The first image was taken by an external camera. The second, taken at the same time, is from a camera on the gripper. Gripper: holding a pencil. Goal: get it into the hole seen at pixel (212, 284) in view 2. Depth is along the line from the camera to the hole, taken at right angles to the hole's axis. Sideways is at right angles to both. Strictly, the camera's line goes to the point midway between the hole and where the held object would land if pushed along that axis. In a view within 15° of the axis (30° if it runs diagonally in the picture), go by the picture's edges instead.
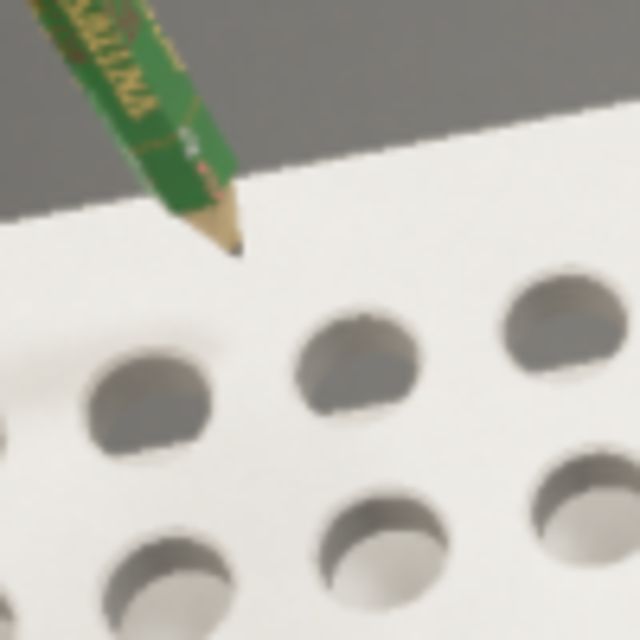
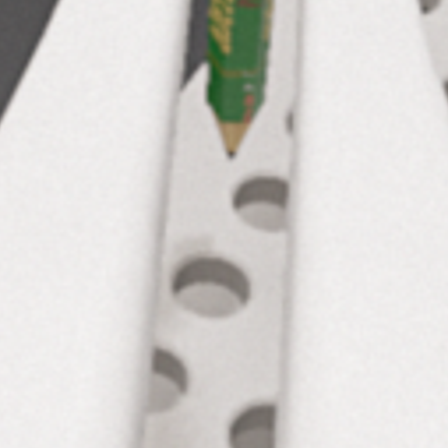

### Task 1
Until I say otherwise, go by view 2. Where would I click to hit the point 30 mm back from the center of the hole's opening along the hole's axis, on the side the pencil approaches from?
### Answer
(237, 136)
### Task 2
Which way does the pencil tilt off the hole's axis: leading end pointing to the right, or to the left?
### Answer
Right
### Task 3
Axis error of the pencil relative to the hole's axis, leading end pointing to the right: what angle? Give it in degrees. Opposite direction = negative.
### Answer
3
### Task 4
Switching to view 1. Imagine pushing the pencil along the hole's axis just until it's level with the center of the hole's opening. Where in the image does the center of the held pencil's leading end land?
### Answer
(268, 337)
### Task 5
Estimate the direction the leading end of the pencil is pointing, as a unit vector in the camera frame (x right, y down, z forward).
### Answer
[0.16, 0.56, 0.81]
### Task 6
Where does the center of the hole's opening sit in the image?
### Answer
(147, 406)
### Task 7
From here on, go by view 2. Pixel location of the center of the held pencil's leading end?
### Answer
(230, 158)
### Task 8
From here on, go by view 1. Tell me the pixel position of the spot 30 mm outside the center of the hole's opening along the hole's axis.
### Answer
(67, 214)
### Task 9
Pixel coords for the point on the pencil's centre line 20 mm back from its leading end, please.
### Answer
(161, 126)
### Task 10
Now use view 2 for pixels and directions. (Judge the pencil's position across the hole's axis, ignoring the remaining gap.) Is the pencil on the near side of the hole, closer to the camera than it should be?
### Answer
No
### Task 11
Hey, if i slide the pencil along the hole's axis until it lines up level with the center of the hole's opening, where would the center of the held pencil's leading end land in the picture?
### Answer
(220, 219)
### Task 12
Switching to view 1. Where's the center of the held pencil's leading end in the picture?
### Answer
(240, 256)
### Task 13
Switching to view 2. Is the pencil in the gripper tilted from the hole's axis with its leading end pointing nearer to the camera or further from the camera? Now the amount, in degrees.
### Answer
6° further
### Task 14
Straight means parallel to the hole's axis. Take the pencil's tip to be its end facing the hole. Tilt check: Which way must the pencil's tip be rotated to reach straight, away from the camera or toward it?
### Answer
The tip must be rotated 6° toward the camera.
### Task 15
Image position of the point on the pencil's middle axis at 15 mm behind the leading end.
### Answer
(235, 89)
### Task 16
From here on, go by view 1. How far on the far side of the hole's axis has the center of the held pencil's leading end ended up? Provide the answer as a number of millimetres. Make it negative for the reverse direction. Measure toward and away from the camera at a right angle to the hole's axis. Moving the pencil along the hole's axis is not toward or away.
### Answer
2.0
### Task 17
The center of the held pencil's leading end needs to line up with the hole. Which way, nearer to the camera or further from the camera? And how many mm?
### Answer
2.0 mm nearer
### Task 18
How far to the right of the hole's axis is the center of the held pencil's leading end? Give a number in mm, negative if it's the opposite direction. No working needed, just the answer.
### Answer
11.3
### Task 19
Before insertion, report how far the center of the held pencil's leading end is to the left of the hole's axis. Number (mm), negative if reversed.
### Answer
-11.3
